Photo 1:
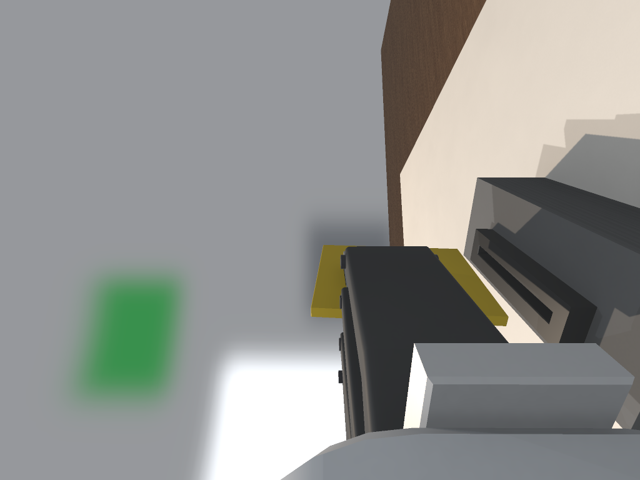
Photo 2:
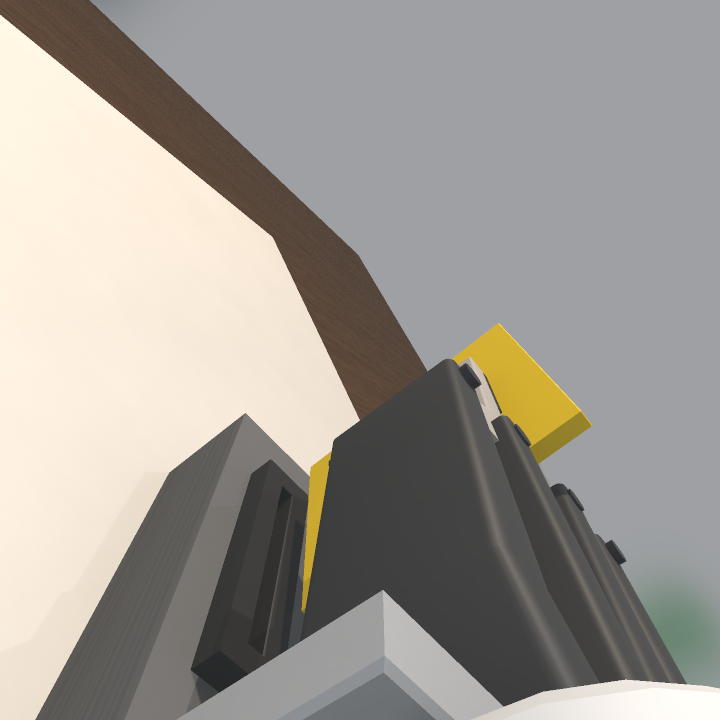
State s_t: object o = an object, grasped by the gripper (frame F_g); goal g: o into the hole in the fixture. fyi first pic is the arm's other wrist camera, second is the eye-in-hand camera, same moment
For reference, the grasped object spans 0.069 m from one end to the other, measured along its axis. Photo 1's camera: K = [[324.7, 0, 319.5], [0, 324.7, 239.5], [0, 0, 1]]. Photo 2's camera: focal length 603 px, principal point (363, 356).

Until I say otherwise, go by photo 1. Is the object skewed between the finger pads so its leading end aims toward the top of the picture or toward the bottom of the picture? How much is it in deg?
0 deg
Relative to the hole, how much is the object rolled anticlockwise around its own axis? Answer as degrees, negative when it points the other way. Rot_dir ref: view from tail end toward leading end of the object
0
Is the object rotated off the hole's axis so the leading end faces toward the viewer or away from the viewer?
Toward
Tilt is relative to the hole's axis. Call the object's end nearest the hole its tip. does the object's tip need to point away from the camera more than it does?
yes
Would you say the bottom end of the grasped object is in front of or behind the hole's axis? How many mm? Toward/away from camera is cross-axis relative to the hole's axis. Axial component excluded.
In front, 1.2 mm
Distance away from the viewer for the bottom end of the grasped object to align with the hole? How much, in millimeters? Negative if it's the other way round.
1.2
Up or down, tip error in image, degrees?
Down 2°
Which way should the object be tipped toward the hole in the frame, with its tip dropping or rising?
rising
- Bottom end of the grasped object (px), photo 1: (477, 280)
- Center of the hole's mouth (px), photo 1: (507, 277)
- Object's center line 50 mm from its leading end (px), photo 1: (360, 275)
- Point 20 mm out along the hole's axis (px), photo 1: (460, 276)
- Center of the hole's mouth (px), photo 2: (274, 555)
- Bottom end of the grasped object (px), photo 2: (311, 531)
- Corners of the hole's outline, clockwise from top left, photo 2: (282, 485), (292, 495), (263, 654), (248, 642)
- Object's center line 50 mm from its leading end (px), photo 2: (471, 412)
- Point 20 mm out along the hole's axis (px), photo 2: (333, 514)
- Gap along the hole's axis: 13.4 mm
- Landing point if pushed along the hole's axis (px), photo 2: (272, 558)
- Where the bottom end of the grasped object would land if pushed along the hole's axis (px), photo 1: (509, 280)
